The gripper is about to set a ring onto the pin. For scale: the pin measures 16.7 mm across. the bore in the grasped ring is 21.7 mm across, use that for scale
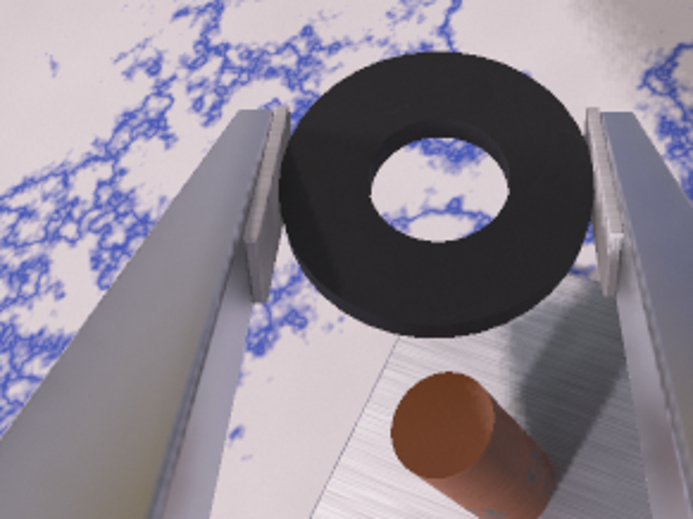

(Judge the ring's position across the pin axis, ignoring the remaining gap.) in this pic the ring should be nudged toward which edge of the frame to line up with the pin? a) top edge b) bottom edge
b
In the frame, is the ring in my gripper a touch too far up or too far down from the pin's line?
up
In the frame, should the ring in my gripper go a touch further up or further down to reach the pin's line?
down
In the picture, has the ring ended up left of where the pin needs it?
No
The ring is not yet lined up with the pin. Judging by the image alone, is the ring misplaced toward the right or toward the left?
Toward the right
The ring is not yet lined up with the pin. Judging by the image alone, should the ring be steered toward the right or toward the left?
Toward the left
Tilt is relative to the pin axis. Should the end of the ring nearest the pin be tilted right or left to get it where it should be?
right
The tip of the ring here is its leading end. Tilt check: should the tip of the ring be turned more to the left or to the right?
right
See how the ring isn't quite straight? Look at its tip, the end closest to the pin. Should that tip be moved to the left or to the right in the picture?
Right
